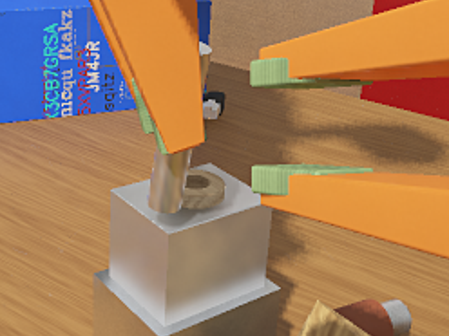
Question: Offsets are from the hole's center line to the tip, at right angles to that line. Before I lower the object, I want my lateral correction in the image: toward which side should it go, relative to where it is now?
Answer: The right.
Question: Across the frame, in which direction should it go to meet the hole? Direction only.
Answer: right
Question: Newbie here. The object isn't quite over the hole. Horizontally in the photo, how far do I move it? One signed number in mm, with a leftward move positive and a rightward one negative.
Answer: -9.0 mm
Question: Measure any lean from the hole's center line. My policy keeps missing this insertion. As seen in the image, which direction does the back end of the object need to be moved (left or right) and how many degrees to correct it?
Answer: Left, 7 degrees
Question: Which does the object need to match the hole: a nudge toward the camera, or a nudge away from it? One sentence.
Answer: It needs a nudge away from the camera.
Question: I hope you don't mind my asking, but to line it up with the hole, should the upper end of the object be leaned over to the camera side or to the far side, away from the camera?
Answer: Far side
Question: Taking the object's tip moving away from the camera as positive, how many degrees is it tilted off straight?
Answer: 6°
